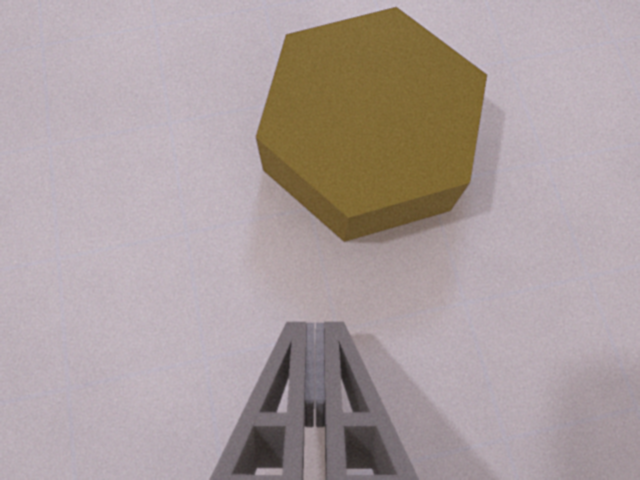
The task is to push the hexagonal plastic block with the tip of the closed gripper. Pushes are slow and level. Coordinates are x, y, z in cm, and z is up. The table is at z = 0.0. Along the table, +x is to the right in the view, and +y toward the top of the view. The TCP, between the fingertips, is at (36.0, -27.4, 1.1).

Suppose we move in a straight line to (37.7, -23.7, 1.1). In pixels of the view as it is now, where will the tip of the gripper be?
(398, 158)

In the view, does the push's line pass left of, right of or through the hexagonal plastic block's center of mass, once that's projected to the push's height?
Right of it

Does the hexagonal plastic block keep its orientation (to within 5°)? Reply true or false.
false

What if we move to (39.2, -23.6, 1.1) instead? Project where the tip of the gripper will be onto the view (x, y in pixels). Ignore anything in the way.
(464, 157)

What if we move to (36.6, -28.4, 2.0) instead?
(352, 384)

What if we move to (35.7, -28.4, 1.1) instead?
(299, 385)
